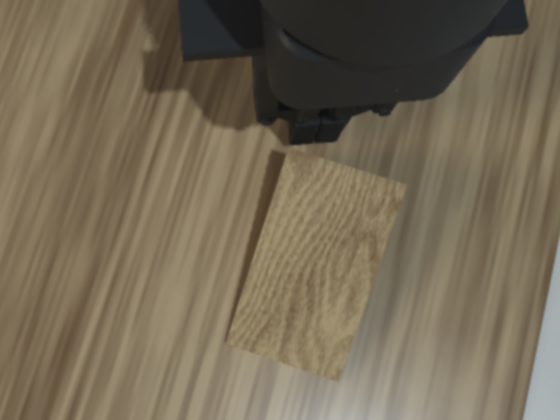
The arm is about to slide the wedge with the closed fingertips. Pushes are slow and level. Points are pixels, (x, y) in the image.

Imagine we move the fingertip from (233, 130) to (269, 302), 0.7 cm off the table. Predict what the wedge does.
It slides, and turns counterclockwise by about 20° (seen from above).
